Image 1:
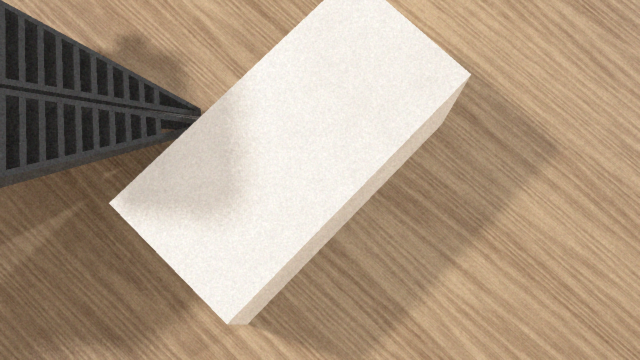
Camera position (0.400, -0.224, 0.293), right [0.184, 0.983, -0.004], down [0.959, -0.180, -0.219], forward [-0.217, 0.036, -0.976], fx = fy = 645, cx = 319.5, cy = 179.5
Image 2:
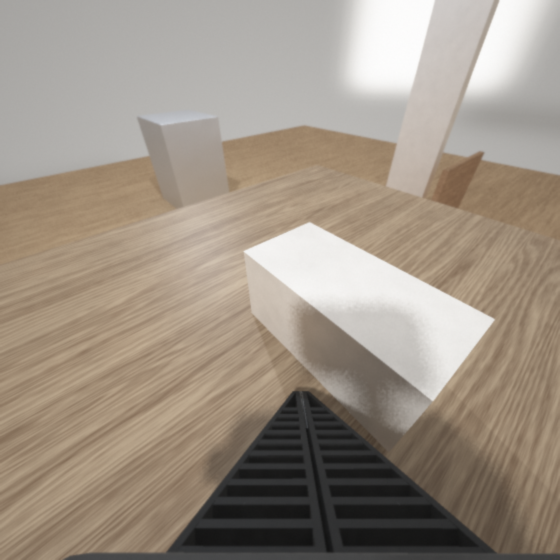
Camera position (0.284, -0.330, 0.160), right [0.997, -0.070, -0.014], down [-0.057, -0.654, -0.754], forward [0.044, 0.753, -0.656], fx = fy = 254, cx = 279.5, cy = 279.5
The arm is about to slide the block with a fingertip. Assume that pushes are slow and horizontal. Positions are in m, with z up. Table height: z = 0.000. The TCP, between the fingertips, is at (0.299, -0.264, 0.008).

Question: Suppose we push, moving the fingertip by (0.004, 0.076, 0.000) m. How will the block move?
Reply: It slides, and turns clockwise by about 15° (seen from above).

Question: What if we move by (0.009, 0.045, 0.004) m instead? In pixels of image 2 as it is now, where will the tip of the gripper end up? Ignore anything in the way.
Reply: (305, 331)

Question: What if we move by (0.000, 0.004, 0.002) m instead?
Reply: (299, 389)

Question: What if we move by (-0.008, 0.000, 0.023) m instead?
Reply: (288, 380)
